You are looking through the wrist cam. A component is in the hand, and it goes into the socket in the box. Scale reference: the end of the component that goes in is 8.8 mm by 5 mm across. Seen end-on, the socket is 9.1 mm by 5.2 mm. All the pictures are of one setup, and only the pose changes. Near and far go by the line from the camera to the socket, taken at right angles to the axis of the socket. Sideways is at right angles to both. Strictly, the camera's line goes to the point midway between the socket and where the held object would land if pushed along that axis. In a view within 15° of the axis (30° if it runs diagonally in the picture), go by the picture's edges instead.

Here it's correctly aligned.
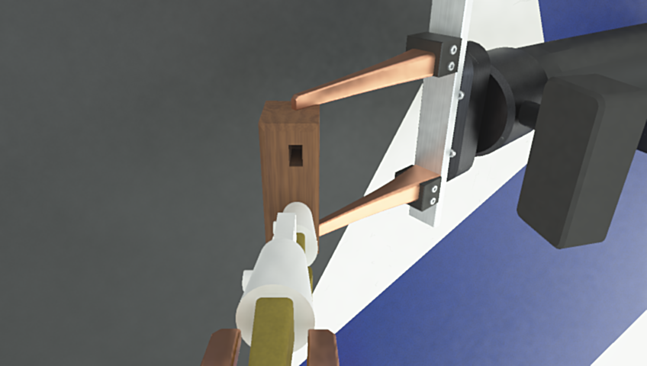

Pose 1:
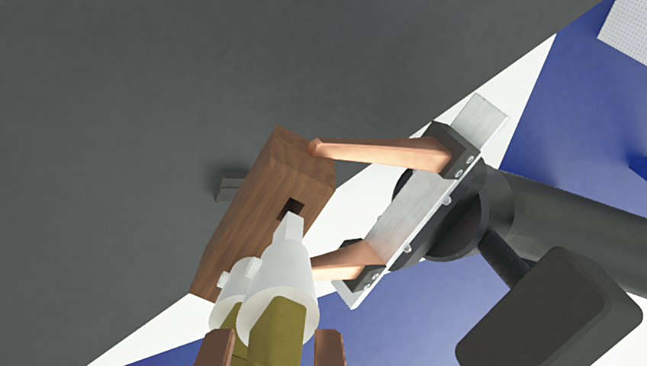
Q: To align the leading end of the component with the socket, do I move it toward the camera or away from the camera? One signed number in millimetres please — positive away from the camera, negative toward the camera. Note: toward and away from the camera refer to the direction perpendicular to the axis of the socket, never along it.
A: 0.0
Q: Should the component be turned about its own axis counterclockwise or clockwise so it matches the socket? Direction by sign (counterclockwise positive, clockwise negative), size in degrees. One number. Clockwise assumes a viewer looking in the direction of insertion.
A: 0
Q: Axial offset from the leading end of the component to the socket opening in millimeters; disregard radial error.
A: 7.2 mm

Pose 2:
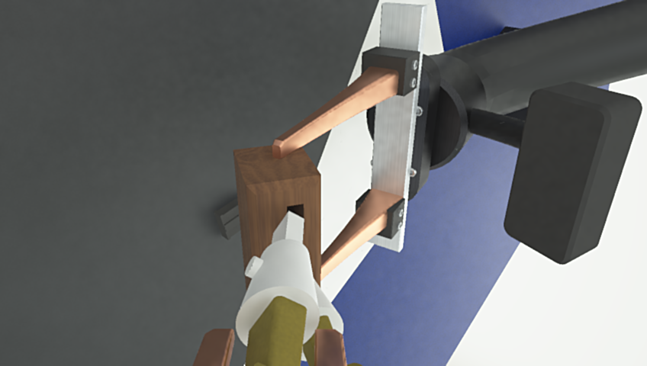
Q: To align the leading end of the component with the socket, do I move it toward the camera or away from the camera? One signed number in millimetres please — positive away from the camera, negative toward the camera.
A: 2.5
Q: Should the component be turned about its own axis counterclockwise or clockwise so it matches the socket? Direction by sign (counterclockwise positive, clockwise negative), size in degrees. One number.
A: 32
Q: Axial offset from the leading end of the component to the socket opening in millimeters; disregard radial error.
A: 5.4 mm

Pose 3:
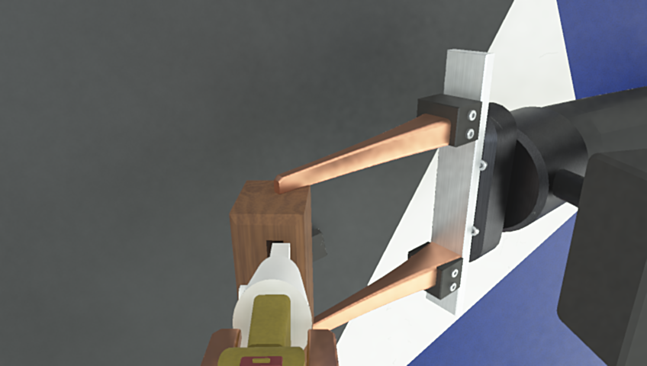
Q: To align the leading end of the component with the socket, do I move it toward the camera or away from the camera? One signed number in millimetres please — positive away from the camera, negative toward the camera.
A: 1.7
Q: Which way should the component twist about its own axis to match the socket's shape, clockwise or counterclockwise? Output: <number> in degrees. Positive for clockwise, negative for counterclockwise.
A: -1
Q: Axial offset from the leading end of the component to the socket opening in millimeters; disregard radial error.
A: 3.8 mm

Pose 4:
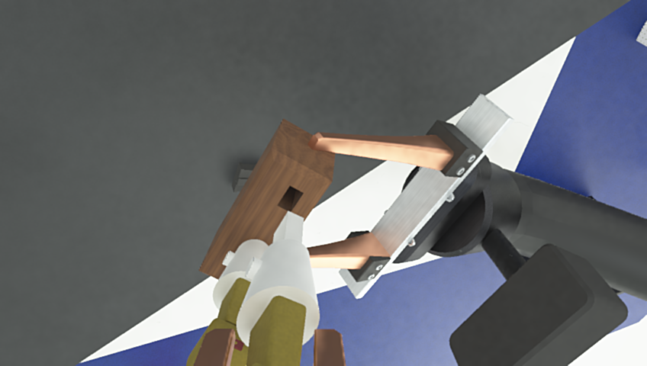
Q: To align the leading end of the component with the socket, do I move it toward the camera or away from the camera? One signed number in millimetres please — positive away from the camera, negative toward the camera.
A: 4.0
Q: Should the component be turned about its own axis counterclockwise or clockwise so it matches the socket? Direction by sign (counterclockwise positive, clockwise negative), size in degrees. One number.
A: -1
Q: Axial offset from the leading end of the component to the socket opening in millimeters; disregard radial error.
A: 20.3 mm

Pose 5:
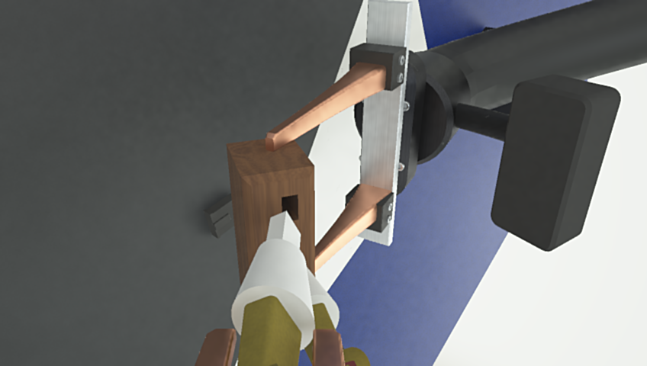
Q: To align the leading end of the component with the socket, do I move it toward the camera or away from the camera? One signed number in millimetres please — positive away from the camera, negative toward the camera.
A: 1.6
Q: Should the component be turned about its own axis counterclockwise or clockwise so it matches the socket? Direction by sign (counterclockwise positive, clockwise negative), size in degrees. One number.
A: -26
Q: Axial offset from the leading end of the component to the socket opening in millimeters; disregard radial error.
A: 8.8 mm

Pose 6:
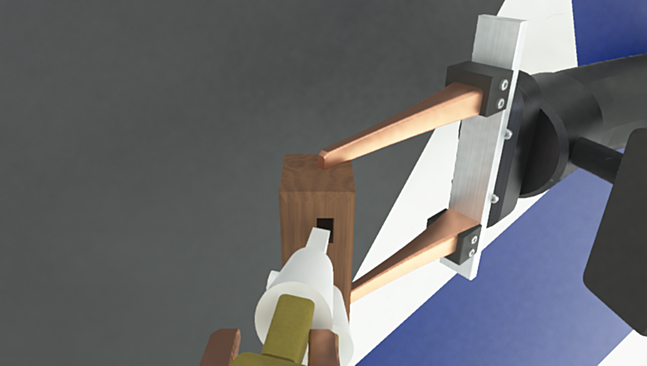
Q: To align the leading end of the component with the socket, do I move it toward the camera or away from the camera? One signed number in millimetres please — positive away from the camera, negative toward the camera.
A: -0.2
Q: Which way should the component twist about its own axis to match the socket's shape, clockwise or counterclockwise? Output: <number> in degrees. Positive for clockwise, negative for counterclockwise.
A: -8
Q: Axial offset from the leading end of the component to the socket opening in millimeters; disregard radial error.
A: 5.3 mm
